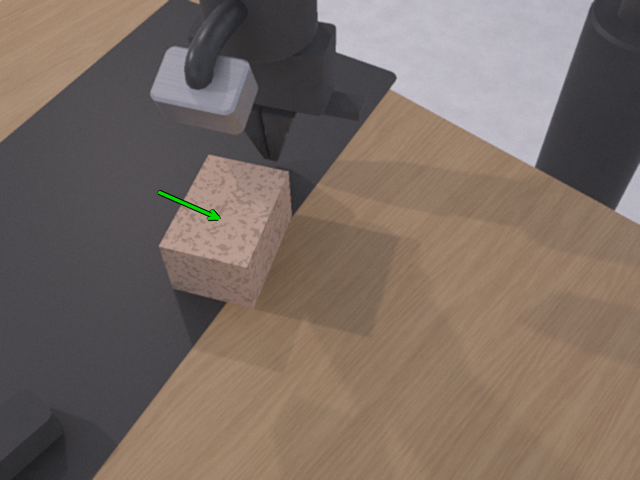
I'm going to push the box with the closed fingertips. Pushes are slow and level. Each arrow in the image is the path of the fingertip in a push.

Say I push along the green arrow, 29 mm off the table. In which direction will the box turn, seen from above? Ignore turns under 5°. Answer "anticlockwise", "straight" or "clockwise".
straight
